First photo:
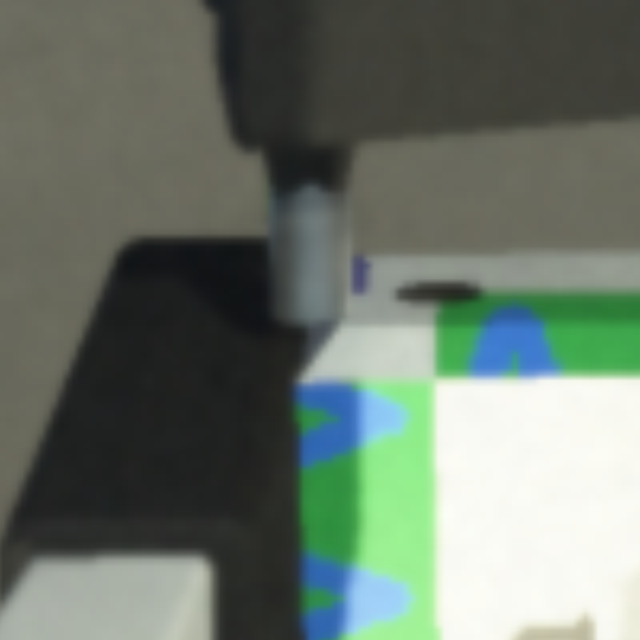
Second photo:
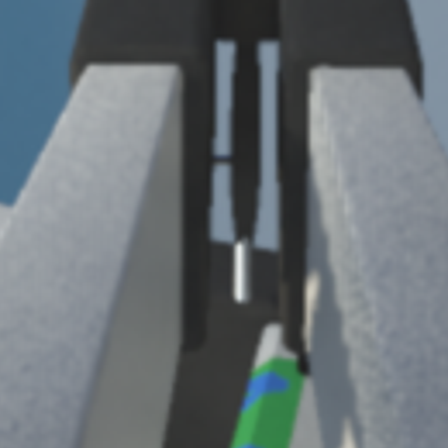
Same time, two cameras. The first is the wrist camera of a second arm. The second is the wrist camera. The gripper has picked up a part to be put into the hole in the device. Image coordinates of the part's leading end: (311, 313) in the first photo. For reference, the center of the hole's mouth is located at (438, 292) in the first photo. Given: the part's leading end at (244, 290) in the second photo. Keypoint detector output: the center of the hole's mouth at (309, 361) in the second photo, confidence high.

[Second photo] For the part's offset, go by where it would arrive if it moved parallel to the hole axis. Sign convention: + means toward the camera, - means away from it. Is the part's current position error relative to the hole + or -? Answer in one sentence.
The error is -.

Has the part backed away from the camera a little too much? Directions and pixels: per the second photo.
Yes

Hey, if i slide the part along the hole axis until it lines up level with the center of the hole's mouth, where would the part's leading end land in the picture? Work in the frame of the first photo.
(313, 366)

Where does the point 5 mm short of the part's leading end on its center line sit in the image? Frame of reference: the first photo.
(308, 210)

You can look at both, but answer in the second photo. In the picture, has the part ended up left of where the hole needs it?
Yes

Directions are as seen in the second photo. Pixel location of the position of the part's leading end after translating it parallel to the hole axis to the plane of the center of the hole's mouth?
(243, 313)

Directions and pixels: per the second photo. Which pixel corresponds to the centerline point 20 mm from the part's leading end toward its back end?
(246, 108)

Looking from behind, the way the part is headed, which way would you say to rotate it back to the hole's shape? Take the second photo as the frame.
Clockwise.

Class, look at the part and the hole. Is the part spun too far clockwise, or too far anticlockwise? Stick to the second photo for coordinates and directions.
anticlockwise

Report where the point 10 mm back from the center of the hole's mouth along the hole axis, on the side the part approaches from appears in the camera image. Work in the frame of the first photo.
(434, 98)

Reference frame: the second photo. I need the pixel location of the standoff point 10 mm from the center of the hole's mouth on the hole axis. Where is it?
(311, 268)

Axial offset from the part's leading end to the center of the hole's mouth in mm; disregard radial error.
3 mm
